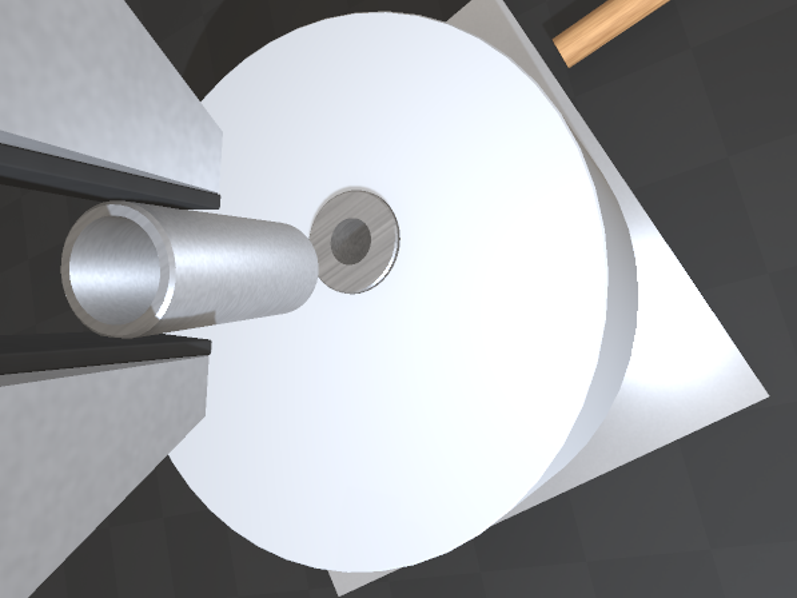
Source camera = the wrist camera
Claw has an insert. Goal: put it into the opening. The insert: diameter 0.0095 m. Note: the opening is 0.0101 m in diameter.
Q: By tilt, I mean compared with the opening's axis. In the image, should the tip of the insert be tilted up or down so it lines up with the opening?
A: down
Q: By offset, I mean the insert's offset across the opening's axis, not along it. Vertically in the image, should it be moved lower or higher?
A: Higher
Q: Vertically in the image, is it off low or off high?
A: Low
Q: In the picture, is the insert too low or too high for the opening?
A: It's too low in the picture.
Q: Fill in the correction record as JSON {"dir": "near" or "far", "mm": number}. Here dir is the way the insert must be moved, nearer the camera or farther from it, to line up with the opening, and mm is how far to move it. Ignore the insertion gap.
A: {"dir": "far", "mm": 31.1}
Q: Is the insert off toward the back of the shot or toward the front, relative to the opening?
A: Toward the front
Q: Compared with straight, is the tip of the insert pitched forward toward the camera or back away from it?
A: The tip is pitched back away from the camera.
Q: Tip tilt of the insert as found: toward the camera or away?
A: As found, the tip is tilted 12° away from the camera.
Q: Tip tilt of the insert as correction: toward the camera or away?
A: As correction, the tip should be tilted 12° toward the camera.
